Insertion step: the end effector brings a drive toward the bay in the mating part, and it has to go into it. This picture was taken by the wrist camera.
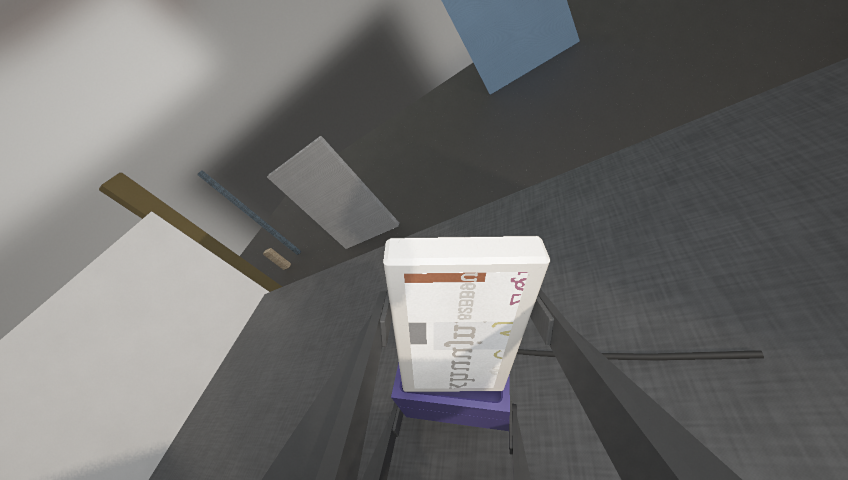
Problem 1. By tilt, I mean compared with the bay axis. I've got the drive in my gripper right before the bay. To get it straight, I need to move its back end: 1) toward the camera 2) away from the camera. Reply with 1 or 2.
1
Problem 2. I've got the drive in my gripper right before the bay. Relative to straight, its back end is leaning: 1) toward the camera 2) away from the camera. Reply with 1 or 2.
2
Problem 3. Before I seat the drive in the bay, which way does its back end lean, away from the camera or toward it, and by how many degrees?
Away from the camera, by 2 degrees.
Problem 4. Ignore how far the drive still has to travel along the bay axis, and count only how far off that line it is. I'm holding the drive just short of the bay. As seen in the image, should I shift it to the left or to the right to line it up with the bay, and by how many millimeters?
To the left, 1.4 mm
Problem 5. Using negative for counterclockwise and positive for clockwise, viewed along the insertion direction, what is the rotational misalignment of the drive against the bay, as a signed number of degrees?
-10°
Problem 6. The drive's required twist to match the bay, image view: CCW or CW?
CW
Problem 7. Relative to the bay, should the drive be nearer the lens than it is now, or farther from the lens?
Farther
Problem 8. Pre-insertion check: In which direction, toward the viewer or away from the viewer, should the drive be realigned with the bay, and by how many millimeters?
Away from the viewer, 1.4 mm
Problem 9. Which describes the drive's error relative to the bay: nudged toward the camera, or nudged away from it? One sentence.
It's nudged toward the camera.
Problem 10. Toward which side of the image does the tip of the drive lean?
Left
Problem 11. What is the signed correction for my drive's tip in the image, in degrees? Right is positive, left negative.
10°
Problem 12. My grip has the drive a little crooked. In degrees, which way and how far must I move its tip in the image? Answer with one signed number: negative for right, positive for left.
-10°
